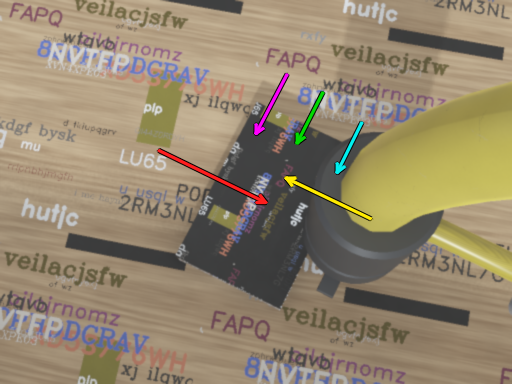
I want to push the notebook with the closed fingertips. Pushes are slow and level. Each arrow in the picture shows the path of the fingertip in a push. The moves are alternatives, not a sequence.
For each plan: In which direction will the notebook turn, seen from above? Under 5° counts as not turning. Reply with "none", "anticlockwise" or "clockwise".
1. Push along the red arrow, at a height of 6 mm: none
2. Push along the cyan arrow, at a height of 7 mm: clockwise
